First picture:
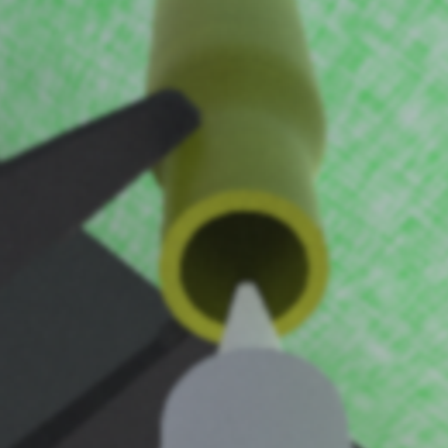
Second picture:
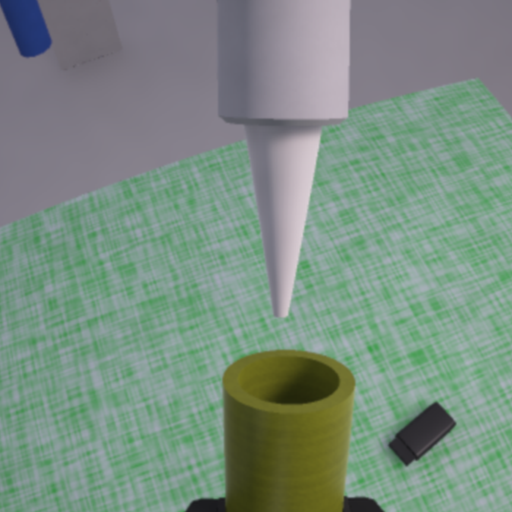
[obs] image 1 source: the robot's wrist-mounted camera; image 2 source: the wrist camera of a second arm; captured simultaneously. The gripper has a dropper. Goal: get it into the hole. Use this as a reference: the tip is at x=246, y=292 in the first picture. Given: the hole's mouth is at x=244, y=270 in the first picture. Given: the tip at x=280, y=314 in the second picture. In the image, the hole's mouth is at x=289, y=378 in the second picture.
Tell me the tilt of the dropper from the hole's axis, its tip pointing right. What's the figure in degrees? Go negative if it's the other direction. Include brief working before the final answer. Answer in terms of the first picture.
Tip at x=246, y=292
30 mm back along its center line: x=254, y=424
If it were straight, that would be at x=256, y=424
The difference has a component of 1.7 px left
At about 10.05 px/mm, that's 1.7 / 10.05 = 0.2 mm
Its back end leans asin(0.2 / 30) = 0° that way
Answer: 0
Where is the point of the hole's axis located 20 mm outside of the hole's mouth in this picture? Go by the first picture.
x=249, y=345
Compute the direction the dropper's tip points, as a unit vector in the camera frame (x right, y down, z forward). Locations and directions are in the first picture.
[0.00, -0.41, 0.91]
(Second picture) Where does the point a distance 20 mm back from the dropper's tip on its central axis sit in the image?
x=282, y=188
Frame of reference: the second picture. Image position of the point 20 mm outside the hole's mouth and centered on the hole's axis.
x=292, y=259
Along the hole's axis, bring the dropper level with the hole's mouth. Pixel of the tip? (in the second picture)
x=279, y=374
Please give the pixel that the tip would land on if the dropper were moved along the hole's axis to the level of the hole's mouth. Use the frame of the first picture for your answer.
x=244, y=255
